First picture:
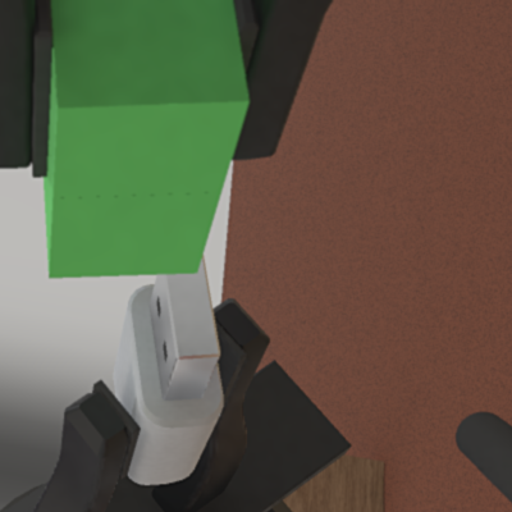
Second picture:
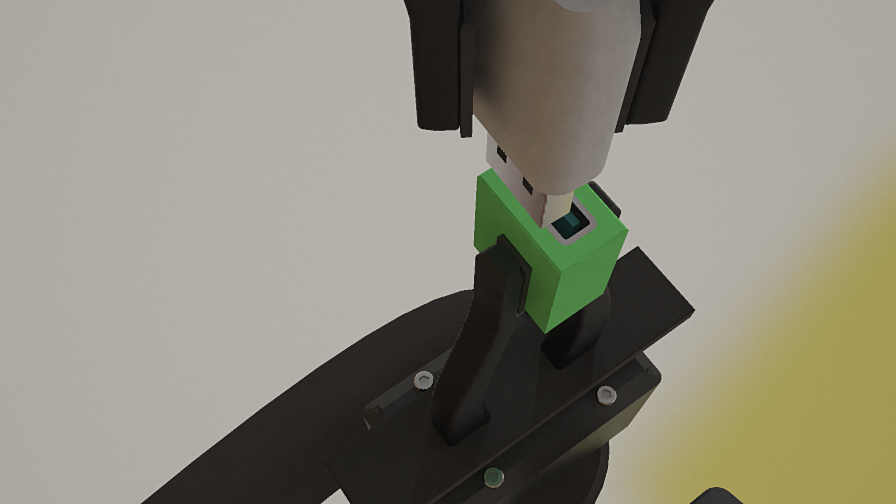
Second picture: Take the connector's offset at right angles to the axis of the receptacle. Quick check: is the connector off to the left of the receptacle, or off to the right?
It's off to the left.

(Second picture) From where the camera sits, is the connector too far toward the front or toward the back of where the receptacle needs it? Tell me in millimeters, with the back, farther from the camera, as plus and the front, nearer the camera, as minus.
-8.9 mm

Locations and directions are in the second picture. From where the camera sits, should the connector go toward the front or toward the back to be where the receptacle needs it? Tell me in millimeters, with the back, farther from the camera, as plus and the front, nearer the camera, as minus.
+8.9 mm

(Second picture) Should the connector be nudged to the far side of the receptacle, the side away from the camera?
Yes

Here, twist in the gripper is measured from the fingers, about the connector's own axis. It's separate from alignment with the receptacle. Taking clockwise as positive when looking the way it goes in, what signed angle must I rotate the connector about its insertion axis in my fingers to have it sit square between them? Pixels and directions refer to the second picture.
31.3°

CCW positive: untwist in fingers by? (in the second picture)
-31.3°

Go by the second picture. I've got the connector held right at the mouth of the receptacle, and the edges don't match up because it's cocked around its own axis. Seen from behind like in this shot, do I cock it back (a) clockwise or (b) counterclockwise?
b

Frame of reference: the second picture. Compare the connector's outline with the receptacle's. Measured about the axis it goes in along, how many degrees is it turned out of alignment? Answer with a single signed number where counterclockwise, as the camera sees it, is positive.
-2.3 degrees

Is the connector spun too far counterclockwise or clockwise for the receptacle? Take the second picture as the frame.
Clockwise
